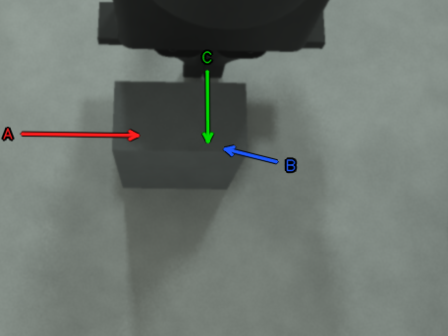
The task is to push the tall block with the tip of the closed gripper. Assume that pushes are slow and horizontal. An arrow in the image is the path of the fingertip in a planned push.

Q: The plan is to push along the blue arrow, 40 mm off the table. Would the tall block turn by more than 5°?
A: No

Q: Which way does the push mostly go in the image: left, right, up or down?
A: left
